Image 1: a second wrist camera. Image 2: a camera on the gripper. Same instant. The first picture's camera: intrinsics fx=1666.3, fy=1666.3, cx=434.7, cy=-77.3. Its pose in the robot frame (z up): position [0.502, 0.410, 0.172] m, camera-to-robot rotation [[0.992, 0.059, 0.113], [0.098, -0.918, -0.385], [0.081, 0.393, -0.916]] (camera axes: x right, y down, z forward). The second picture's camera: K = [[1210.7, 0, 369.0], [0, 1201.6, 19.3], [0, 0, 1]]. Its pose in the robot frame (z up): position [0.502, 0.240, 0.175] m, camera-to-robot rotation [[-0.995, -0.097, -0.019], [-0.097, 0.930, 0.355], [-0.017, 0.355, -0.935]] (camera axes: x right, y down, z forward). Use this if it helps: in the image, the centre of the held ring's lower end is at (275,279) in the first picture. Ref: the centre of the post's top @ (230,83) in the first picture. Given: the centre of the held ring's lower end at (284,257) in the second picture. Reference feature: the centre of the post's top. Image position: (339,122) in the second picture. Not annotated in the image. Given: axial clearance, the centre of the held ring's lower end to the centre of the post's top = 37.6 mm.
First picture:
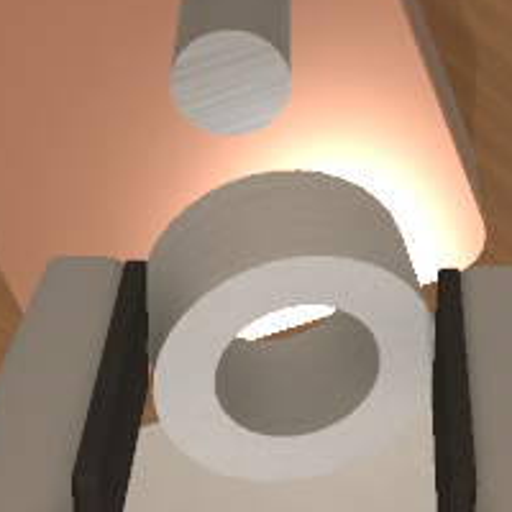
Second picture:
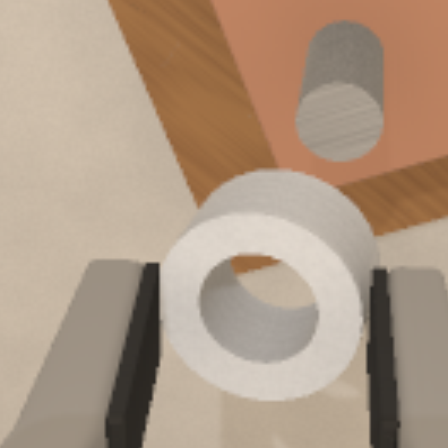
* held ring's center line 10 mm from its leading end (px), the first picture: (293,353)
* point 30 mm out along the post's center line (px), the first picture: (220,237)
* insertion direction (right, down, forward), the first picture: [-0.08, -0.39, 0.92]
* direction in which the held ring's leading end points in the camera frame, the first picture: [-0.23, -0.44, 0.86]
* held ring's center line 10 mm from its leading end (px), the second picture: (263,298)
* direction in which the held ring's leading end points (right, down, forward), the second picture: [0.17, -0.29, 0.94]
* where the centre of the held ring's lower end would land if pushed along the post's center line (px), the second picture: (304,125)
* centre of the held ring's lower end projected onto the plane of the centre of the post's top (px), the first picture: (278,78)
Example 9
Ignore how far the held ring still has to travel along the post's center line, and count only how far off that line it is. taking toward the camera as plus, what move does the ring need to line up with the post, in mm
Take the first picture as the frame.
-0.8 mm
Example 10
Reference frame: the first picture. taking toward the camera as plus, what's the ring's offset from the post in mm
+0.8 mm
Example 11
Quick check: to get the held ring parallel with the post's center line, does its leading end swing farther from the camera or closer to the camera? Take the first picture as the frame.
farther
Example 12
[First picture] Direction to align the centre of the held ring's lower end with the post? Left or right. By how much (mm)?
left, 5.2 mm
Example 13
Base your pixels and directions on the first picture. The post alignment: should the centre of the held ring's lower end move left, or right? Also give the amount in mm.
left, 5.2 mm
